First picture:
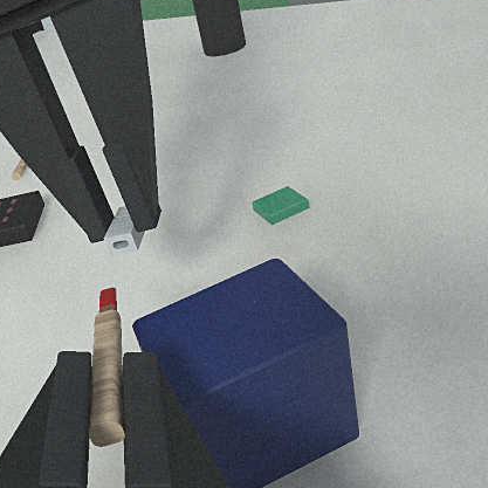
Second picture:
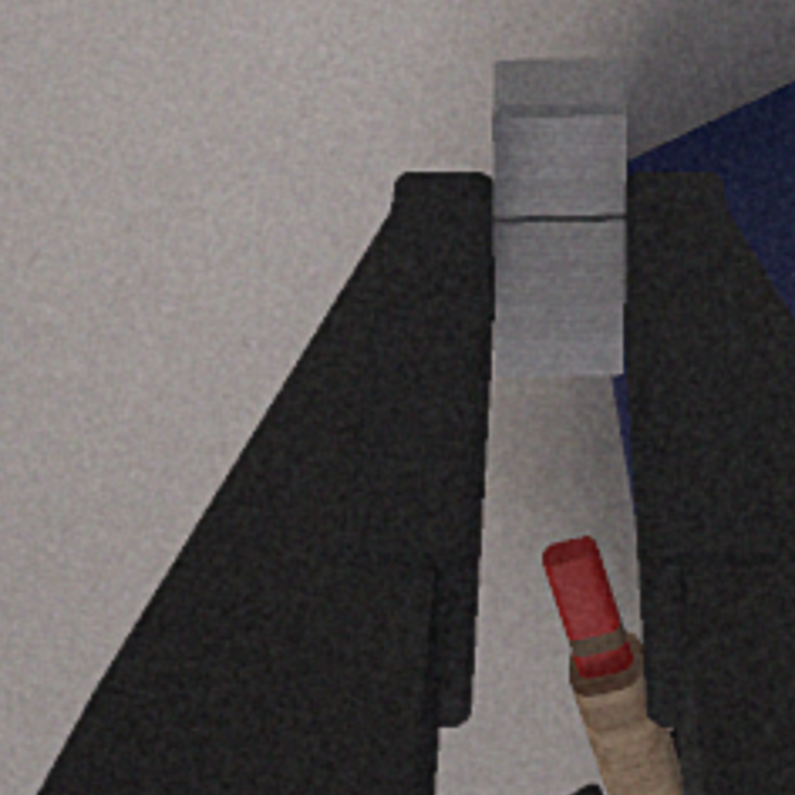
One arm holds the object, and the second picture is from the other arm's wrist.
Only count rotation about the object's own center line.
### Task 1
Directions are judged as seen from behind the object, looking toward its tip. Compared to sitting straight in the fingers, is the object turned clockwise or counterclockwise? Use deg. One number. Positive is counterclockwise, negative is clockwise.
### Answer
20
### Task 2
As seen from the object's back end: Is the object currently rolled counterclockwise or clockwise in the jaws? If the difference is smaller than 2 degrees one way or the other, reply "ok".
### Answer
Counterclockwise
